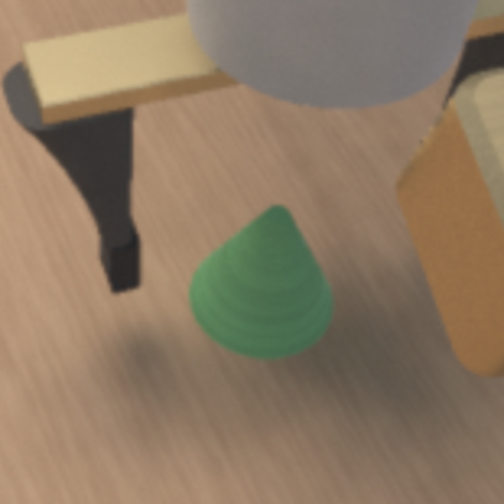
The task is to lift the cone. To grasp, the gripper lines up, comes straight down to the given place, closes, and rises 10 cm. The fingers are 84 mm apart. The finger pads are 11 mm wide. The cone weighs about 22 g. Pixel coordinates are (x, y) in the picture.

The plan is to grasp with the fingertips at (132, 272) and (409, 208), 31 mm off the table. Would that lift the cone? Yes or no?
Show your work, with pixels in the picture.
Way in: clear.
The fingers overlap it by 9 mm from their tips.
Width at the pads: 14 mm
Once gripped, the pads press on it about 25° from head-on.
Weight: about 22 g
Center of mass: (265, 274), 1 mm horizontally from the middle of where it's gripped
The pads can hold that.
Answer: Yes
